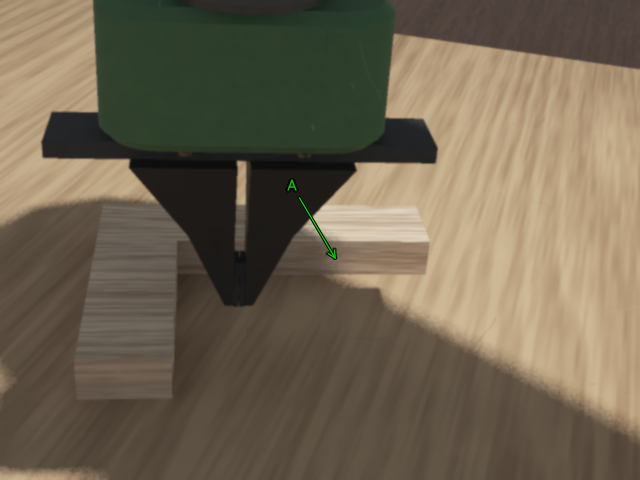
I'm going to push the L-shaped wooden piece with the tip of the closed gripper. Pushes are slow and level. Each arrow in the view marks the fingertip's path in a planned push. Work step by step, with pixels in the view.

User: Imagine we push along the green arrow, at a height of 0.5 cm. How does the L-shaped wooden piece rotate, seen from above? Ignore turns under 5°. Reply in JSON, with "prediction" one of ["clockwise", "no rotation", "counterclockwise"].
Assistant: Center of mass: (218, 264)
Path: (299, 197) to (335, 258)
Looking along the push, its line passes 4.4 cm left of the center of mass.
Pushing on the left turns it clockwise.
Answer: {"prediction": "clockwise"}
